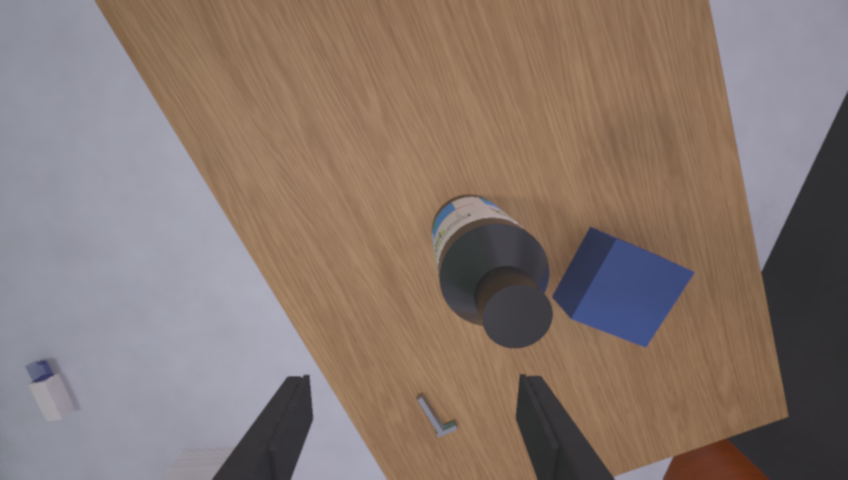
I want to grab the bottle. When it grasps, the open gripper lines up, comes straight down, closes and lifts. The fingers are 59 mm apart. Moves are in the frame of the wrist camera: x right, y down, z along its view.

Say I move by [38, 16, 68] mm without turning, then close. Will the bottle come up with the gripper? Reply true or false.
false
